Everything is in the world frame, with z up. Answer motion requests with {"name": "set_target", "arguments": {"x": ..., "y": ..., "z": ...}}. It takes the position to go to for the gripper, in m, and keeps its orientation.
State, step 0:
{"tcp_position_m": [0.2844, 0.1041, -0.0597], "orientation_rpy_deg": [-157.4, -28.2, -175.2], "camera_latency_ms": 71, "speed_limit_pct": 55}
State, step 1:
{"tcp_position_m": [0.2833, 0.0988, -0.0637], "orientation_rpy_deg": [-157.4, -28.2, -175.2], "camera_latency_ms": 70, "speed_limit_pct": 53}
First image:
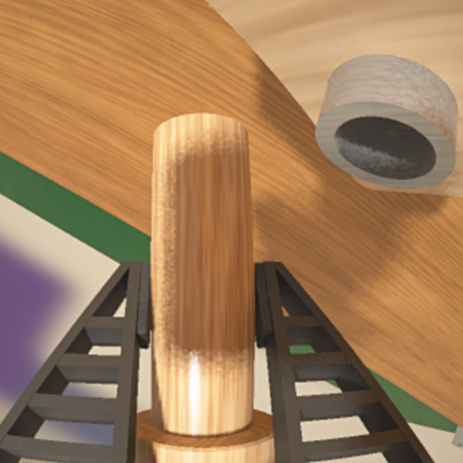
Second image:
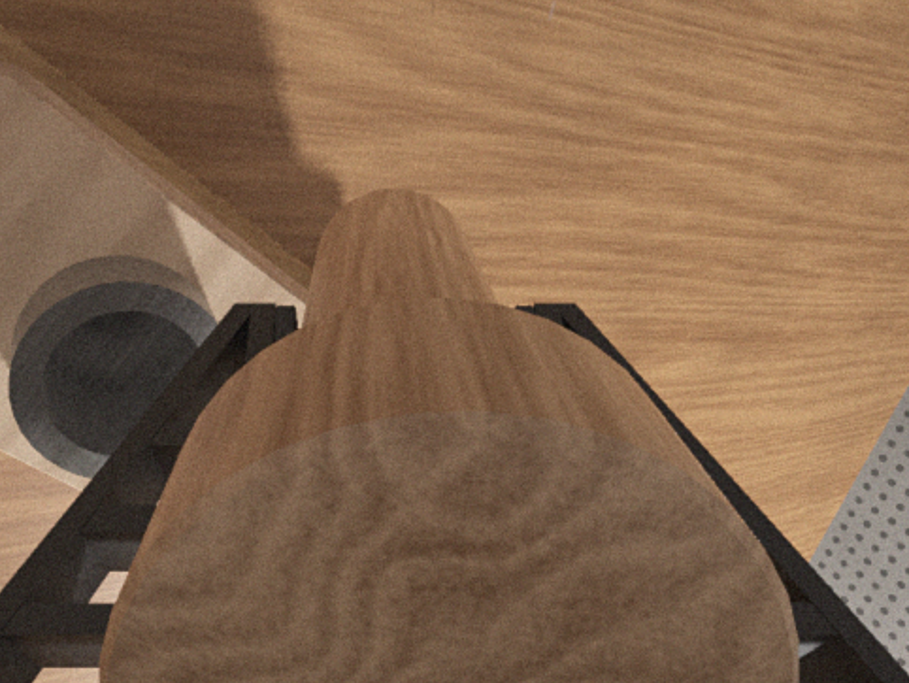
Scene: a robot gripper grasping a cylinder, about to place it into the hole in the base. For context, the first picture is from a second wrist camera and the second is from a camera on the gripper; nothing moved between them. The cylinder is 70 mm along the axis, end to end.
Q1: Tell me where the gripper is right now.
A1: [0.2833, 0.0988, -0.0637]
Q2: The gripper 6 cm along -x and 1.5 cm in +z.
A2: {"name": "set_target", "arguments": {"x": 0.2233, "y": 0.0988, "z": -0.0487}}
